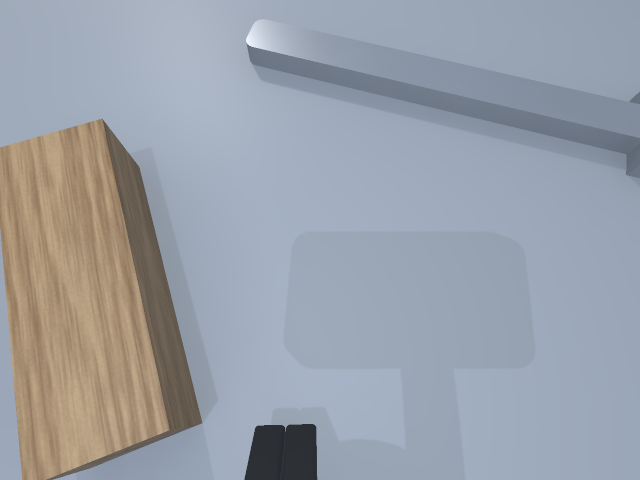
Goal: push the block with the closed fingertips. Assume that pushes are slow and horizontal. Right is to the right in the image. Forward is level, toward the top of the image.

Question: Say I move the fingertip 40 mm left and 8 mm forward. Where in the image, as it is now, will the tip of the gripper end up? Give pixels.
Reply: (146, 408)

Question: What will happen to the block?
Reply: It slides, and turns clockwise by about 15° (seen from above).
